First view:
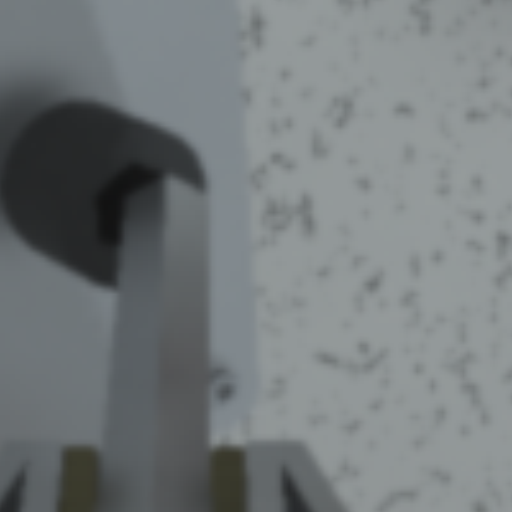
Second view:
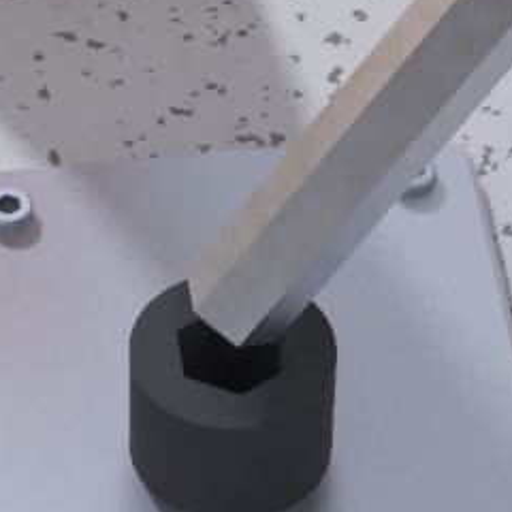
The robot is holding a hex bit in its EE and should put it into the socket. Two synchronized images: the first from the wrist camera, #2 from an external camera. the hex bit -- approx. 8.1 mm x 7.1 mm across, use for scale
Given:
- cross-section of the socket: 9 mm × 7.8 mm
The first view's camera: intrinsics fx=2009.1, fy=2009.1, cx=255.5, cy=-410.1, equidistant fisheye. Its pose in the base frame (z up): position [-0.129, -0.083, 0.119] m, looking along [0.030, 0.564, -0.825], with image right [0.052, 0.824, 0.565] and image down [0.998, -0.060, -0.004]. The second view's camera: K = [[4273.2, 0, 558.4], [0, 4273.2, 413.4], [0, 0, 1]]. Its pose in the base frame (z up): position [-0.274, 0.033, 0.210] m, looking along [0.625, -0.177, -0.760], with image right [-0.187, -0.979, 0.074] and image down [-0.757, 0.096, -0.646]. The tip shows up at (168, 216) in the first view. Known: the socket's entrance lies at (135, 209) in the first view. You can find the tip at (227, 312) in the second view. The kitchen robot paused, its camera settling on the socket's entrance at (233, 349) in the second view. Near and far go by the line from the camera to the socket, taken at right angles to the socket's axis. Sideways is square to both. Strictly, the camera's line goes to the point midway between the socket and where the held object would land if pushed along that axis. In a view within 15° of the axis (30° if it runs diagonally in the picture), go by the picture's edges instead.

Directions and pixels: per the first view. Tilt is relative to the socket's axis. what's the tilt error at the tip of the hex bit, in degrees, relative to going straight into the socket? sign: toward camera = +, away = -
-27°

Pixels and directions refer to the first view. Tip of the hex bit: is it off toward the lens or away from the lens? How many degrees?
Away from the lens, 27°

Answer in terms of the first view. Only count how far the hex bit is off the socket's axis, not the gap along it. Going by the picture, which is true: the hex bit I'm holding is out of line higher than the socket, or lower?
higher

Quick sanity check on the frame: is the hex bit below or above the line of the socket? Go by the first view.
Above

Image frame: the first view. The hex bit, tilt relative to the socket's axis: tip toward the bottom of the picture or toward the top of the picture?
up

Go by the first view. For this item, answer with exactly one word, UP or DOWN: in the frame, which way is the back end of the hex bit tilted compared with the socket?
DOWN
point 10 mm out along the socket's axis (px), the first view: (197, 238)
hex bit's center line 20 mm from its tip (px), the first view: (163, 316)
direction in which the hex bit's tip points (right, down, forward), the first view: [-0.02, -0.09, 1.00]
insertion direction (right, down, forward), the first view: [-0.56, 0.00, 0.83]
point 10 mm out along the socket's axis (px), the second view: (235, 257)
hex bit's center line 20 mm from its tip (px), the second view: (383, 127)
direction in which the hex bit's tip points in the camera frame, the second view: [-0.59, 0.64, 0.50]
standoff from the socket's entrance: 4.6 mm
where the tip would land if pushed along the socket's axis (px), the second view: (226, 354)
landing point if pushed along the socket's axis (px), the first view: (140, 202)

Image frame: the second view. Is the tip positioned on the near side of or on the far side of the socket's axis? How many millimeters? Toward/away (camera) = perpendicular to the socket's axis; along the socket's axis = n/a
0.5 mm to the near side

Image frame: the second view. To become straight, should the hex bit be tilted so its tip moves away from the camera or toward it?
It should be tilted so its tip moves away from the camera.

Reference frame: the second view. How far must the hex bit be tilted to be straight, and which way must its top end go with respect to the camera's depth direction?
10 degrees, top end toward the camera
